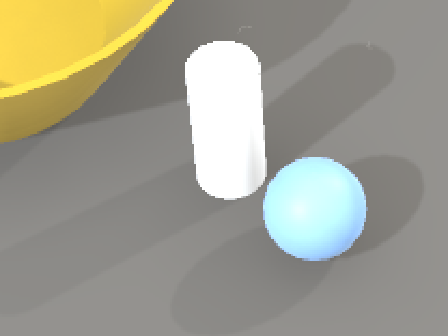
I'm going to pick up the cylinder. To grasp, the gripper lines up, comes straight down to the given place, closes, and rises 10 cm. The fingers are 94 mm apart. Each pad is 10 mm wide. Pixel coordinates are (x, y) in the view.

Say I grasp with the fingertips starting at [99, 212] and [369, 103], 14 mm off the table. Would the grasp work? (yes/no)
yes
